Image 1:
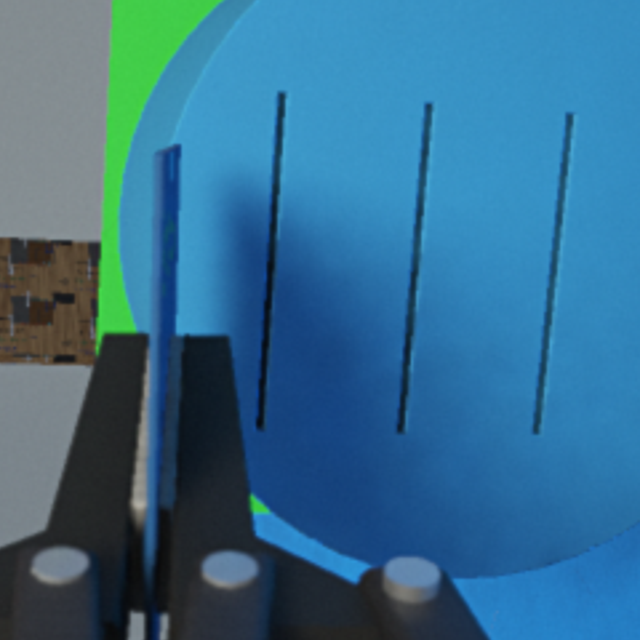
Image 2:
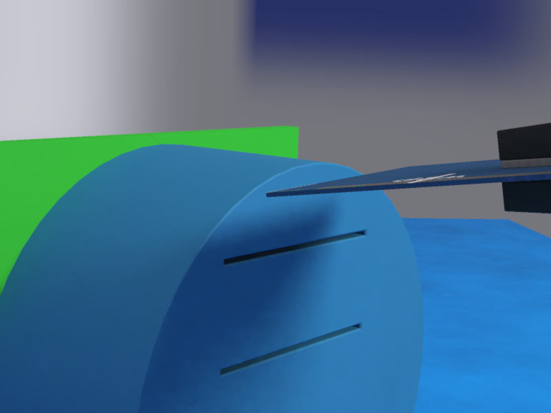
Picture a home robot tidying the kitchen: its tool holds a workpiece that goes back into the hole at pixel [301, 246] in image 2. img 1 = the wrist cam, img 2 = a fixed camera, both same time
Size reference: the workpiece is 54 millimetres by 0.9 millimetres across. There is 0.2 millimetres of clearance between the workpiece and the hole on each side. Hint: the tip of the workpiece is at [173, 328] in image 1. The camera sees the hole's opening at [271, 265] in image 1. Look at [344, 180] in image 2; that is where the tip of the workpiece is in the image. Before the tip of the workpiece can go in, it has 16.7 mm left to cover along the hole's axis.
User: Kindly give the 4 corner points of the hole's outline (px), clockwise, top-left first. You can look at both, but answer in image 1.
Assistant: [278, 100], [286, 101], [264, 422], [256, 422]
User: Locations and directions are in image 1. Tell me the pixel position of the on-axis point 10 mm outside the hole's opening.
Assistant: [285, 271]
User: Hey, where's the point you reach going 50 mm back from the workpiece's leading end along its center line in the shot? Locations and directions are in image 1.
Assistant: [163, 388]
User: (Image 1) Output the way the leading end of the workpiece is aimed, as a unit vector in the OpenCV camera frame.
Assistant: [-0.02, -0.19, 0.98]
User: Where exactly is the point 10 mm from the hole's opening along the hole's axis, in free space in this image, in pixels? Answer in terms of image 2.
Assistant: [336, 252]
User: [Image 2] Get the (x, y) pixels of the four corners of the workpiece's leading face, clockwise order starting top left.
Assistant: [269, 191], [405, 167], [405, 170], [270, 196]
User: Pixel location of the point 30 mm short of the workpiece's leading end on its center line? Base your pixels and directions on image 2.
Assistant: [469, 171]
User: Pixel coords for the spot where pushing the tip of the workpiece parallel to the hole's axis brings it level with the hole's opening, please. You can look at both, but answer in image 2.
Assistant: [282, 172]
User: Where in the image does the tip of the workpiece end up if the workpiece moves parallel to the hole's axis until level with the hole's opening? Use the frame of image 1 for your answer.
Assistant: [157, 312]
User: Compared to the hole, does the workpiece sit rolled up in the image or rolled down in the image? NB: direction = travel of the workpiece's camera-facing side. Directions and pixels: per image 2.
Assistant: Down
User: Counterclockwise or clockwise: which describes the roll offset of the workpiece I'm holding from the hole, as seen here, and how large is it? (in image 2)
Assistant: Counterclockwise, 2°.
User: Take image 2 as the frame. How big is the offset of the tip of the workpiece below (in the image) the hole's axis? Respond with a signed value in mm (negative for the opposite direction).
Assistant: -16
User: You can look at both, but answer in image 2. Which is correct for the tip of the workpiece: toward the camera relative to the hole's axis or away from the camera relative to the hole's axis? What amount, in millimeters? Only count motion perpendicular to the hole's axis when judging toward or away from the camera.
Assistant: Toward, 12 mm
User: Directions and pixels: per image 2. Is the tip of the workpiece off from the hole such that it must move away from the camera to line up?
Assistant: Yes
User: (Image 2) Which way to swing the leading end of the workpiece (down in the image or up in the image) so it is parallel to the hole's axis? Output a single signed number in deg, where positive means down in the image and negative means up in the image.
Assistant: -10
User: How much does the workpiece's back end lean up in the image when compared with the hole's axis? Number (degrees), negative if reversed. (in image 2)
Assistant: 10
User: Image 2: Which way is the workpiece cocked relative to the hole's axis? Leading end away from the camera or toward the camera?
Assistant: Away
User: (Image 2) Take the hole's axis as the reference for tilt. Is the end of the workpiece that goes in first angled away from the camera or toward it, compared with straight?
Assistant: away
